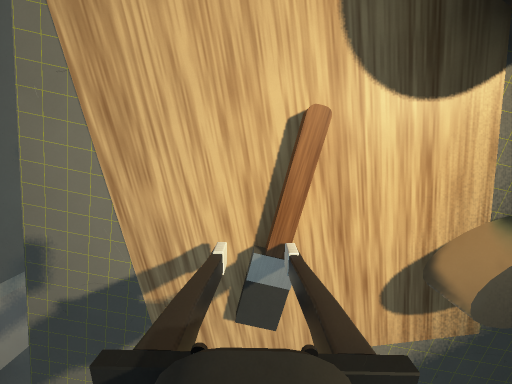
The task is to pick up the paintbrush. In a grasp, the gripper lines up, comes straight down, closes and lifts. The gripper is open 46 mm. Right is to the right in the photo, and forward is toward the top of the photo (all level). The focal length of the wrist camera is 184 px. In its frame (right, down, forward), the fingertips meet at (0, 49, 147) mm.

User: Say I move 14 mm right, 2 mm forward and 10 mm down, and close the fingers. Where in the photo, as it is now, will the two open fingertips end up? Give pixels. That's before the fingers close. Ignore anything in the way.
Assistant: (244, 244) and (299, 245)

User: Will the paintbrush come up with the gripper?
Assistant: Yes

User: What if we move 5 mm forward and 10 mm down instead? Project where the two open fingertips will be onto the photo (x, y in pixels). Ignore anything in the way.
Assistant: (228, 240) and (283, 241)

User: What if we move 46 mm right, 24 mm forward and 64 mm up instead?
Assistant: (308, 279) and (415, 281)
